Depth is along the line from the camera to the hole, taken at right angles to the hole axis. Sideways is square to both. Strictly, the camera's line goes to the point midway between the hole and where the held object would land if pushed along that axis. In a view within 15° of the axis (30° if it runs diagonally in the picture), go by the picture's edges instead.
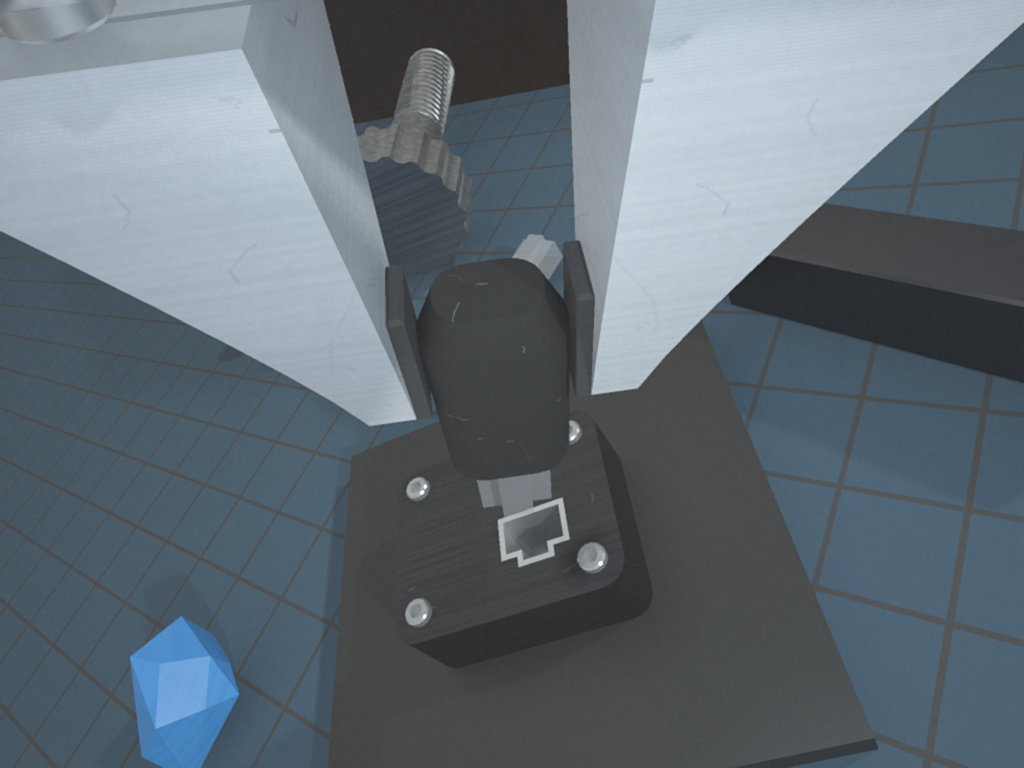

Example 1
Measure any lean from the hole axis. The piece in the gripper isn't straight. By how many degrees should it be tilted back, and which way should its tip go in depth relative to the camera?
17°, tip toward the camera
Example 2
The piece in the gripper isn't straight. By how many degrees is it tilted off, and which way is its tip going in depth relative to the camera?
17°, tip away from the camera
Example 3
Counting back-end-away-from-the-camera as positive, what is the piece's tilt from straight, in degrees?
-17 degrees
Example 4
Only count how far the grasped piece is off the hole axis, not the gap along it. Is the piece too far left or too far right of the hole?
right
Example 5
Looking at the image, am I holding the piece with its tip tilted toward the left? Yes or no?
Yes
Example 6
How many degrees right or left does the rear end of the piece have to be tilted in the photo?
15° left.
